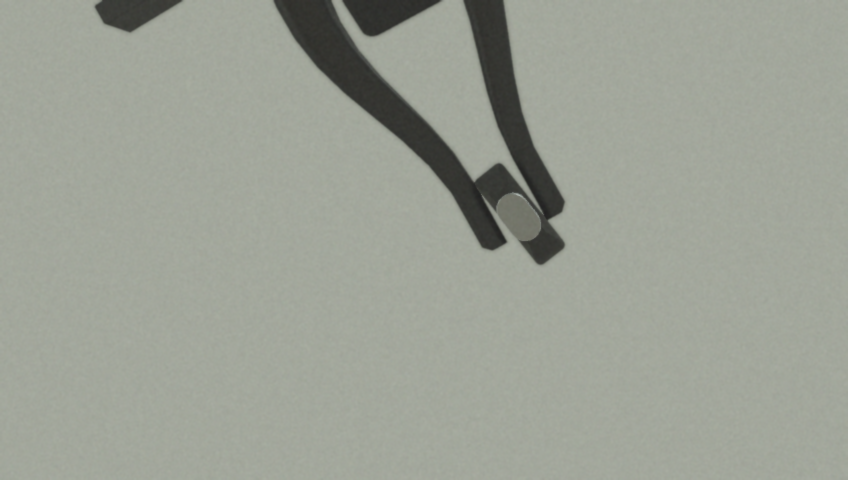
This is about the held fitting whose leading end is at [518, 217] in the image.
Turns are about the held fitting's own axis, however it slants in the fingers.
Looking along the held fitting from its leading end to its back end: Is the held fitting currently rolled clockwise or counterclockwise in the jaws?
counterclockwise
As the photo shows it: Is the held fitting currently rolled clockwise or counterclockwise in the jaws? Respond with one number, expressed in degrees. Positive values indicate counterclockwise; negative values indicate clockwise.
9
